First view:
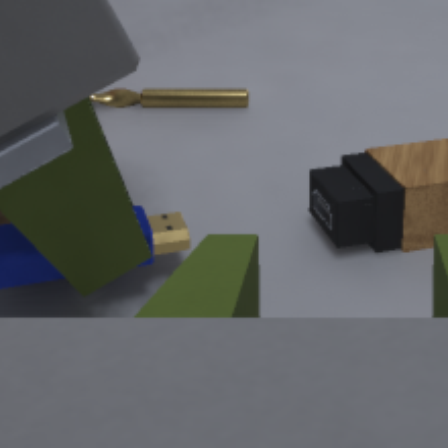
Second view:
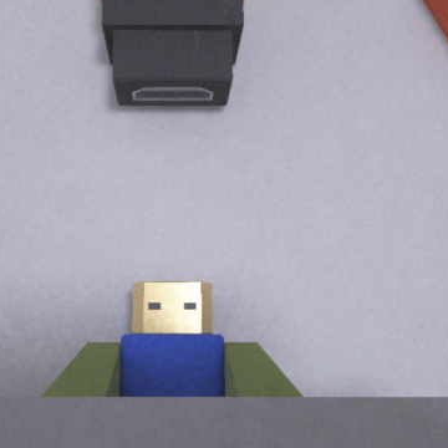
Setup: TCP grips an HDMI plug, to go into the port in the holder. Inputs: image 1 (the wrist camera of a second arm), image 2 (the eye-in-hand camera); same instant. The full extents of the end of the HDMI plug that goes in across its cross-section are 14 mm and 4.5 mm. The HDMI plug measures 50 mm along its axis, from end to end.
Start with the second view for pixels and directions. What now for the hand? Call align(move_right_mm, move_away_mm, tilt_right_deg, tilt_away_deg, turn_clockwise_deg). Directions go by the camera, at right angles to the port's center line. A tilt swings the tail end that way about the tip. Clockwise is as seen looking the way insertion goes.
align(0.0, 0.0, 0, 0, 0)
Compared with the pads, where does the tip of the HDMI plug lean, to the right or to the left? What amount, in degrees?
0°
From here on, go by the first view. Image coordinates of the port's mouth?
(322, 207)
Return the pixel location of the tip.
(184, 228)
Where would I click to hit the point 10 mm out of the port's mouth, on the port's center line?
(285, 213)
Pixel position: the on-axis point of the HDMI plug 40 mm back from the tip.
(13, 254)
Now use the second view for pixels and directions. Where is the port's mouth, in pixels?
(172, 93)
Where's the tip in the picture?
(172, 282)
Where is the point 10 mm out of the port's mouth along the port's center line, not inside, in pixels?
(172, 143)
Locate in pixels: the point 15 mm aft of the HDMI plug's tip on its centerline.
(172, 370)
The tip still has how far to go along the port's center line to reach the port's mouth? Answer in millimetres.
36.0 mm
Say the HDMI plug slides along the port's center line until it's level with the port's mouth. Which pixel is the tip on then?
(172, 94)
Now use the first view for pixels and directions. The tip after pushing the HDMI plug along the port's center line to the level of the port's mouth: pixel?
(322, 207)
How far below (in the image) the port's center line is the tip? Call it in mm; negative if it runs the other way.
0.0
